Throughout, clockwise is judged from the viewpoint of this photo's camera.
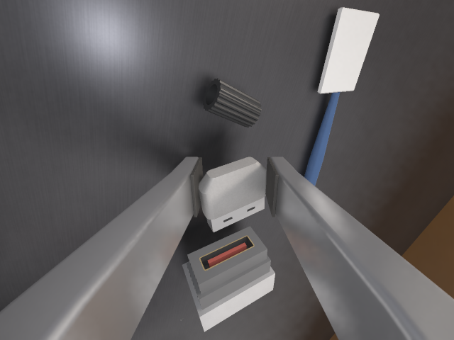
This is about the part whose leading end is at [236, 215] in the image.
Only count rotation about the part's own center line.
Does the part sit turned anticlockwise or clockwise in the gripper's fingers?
Anticlockwise
